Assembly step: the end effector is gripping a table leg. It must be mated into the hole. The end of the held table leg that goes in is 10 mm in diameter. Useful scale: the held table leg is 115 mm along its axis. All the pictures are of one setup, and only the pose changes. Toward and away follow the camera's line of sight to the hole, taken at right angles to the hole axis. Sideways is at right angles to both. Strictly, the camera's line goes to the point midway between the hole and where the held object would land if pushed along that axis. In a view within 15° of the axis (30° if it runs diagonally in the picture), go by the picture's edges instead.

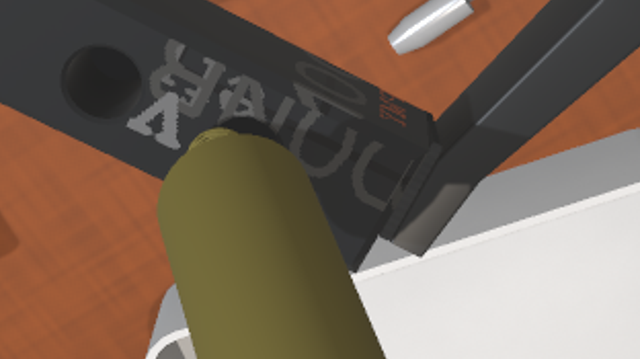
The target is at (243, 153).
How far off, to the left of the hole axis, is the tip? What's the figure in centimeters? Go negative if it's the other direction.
0.36
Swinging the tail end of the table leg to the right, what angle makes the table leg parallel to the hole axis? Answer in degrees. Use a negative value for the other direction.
-14
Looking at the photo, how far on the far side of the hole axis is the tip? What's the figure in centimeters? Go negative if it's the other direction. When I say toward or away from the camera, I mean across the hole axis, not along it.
-0.13
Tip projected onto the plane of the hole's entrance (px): (223, 139)

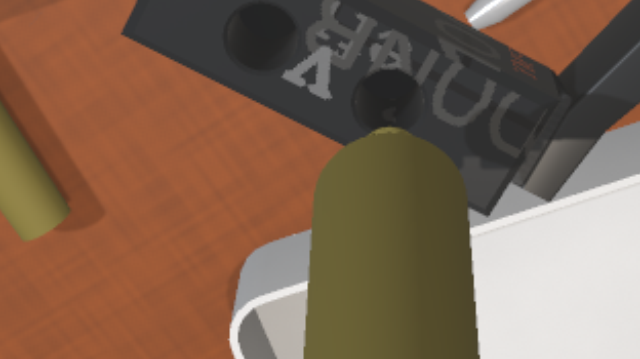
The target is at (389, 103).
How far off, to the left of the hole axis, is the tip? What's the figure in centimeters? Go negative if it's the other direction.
0.00
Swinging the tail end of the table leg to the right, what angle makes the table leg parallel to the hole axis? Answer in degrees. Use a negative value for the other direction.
0
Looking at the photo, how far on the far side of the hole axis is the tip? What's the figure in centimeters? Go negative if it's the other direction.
0.00
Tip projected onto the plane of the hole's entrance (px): (389, 103)

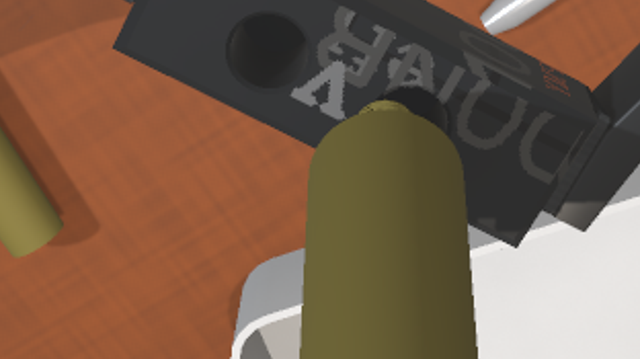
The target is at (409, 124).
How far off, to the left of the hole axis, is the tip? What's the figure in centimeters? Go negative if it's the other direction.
0.37
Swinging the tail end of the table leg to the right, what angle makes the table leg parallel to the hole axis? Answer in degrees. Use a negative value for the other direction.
0
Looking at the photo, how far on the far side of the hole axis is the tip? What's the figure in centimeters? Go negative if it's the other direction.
0.03
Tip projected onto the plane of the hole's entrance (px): (385, 126)

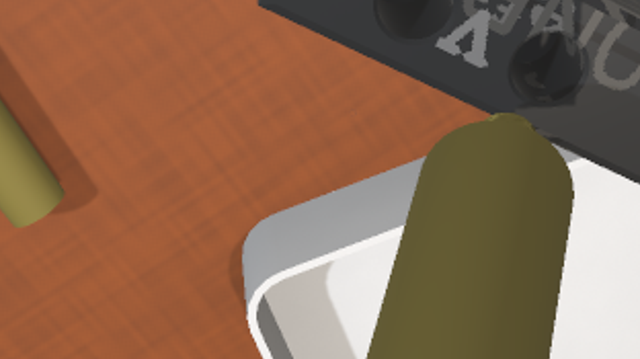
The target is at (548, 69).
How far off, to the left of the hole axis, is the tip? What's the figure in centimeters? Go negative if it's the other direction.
1.09
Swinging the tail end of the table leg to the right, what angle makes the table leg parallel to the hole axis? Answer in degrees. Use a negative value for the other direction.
14
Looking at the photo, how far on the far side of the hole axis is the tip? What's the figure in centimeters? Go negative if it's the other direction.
0.23
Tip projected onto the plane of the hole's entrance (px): (493, 115)

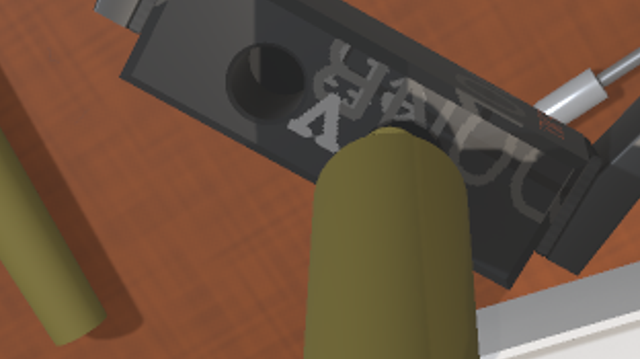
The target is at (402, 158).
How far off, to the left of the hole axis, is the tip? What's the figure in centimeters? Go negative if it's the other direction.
0.19
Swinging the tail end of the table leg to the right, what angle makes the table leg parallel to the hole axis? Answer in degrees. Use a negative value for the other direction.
-6
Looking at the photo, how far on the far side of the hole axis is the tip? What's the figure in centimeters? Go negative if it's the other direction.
-0.09
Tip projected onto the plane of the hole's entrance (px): (391, 150)

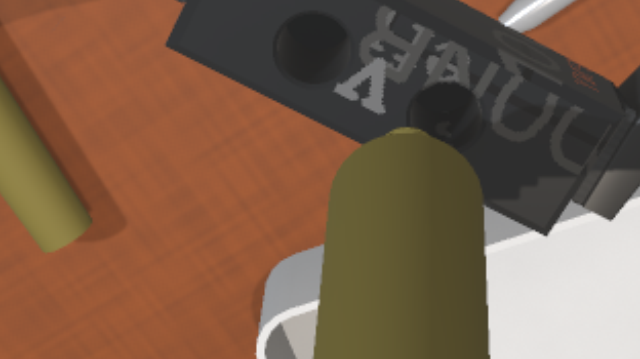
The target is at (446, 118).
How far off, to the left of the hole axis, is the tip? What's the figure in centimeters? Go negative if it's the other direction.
0.65
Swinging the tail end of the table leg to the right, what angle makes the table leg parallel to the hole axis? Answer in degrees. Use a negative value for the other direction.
1
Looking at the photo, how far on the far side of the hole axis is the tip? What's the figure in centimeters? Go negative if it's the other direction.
0.11
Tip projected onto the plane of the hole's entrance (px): (406, 127)

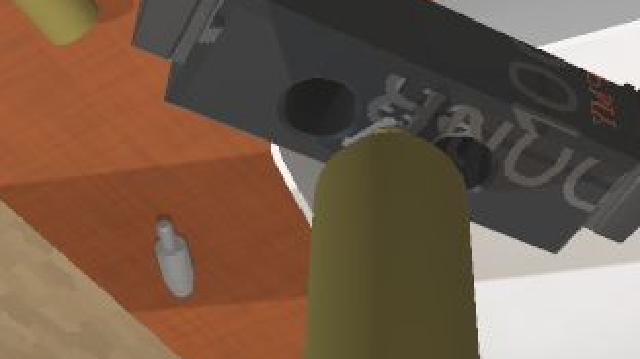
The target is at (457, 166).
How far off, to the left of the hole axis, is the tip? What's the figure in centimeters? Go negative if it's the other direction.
1.03
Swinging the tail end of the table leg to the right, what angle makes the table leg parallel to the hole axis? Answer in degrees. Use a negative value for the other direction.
-1
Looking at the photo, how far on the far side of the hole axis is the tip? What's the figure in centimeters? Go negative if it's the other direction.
-0.42
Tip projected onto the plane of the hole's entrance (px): (390, 147)

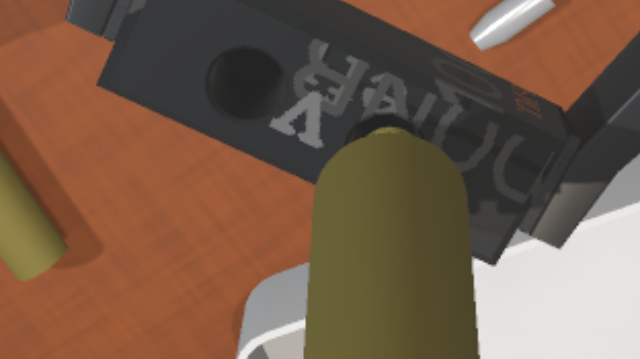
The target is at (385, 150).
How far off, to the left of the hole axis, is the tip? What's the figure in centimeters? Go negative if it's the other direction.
-0.07
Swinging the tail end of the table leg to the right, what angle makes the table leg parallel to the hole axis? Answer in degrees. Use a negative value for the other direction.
0
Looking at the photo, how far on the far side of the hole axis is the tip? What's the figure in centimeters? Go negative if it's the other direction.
-0.14
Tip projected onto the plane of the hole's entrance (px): (390, 141)
